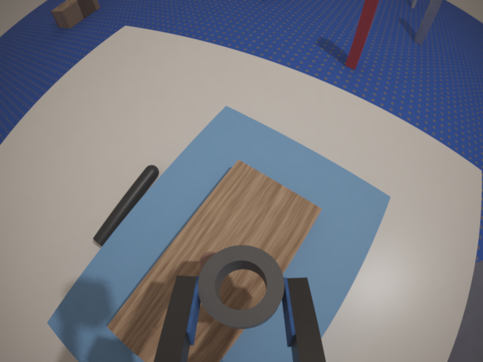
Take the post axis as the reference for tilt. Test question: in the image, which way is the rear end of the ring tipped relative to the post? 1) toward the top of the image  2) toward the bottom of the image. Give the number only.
1
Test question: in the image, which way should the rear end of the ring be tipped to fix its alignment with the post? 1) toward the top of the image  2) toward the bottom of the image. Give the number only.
2
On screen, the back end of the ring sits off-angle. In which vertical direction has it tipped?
Up
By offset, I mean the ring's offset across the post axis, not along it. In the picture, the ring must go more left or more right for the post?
More left
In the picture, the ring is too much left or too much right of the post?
Too much right
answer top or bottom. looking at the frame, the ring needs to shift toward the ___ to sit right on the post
top
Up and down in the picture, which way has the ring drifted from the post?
Down
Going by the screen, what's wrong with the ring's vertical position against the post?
It's low
